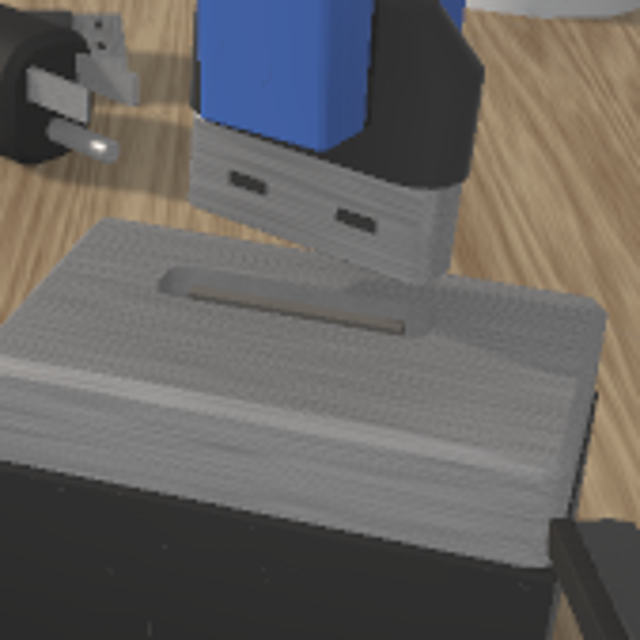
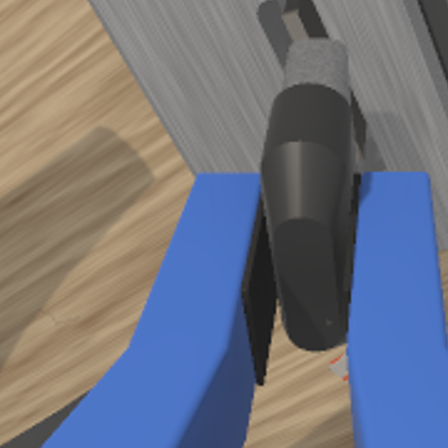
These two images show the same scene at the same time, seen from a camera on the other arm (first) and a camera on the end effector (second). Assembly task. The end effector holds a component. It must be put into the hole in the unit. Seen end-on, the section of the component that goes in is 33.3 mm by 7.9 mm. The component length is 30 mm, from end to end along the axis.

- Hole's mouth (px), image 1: [295, 300]
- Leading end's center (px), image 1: [315, 234]
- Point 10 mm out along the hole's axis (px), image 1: [300, 224]
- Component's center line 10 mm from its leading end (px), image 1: [323, 154]
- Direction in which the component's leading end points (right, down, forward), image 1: [-0.07, 0.84, 0.53]
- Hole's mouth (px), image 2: [324, 95]
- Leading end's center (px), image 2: [326, 139]
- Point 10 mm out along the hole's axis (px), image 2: [319, 134]
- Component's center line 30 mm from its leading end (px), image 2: [308, 289]
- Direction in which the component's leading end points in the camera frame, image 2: [0.00, -0.69, 0.73]
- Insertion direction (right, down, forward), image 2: [0.00, -0.66, 0.75]
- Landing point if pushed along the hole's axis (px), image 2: [330, 104]
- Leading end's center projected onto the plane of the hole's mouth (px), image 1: [310, 302]

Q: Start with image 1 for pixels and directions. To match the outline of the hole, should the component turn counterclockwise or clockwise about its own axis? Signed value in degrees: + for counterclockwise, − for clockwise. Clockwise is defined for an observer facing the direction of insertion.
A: 18

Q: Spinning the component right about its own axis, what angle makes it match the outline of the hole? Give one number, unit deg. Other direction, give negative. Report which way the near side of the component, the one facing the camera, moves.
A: 18

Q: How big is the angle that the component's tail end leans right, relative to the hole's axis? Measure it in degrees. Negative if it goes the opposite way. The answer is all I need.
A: 2

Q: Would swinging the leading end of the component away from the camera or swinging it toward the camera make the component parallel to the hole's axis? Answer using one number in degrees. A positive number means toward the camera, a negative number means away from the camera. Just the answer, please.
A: 1

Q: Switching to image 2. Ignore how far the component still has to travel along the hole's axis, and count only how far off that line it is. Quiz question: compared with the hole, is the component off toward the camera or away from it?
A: Away from it

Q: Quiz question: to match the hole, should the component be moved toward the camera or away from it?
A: Toward it

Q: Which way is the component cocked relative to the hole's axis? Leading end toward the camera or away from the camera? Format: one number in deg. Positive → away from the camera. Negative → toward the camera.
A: -2

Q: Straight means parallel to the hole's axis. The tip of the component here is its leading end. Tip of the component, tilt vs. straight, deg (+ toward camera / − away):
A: 2°

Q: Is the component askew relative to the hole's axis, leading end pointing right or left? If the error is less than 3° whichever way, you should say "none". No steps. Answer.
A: none
